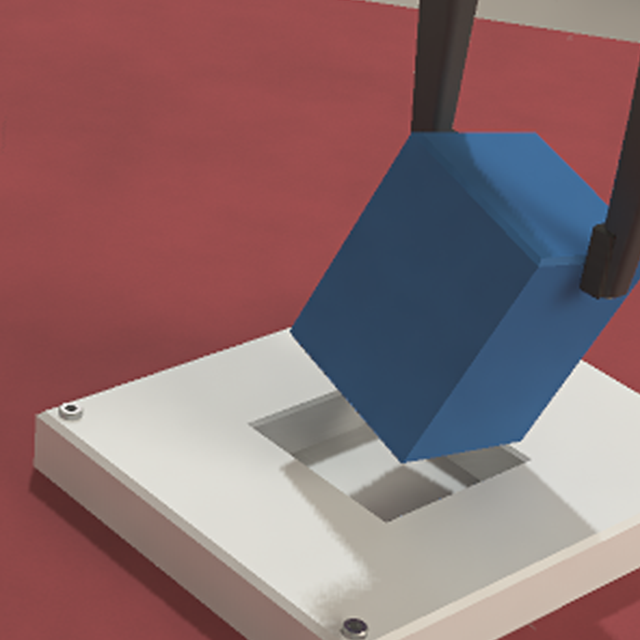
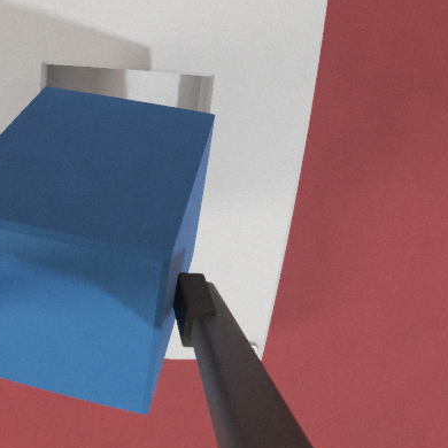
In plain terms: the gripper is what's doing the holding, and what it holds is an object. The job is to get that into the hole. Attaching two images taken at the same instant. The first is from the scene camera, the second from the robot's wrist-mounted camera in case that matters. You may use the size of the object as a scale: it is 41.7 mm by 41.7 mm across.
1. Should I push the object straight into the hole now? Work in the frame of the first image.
Not yet. Swing the object's rear end 21° left, pivoting on its leading end. Move the object 1.4 mm left and 1.6 mm towards the camera. Then guide it straight in.

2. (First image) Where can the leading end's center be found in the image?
(404, 390)

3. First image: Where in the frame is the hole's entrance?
(389, 441)

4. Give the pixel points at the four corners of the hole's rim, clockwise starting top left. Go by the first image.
(252, 424), (392, 372), (526, 458), (386, 519)

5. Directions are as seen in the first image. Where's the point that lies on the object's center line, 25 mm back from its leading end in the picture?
(460, 307)

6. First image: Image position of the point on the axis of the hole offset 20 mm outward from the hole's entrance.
(401, 366)

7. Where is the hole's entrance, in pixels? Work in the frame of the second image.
(121, 149)

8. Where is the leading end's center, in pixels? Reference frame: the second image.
(123, 172)

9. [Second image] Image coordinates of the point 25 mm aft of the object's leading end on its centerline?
(95, 226)

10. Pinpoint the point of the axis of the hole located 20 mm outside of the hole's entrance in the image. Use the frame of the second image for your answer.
(126, 173)

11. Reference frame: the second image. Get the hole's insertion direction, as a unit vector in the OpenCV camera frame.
[-0.07, -0.38, 0.92]

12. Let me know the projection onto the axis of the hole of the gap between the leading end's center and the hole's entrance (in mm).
12.9

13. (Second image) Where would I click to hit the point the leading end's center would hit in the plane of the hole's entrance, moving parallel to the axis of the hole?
(121, 157)

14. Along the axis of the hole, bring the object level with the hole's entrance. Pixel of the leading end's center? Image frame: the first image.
(396, 439)
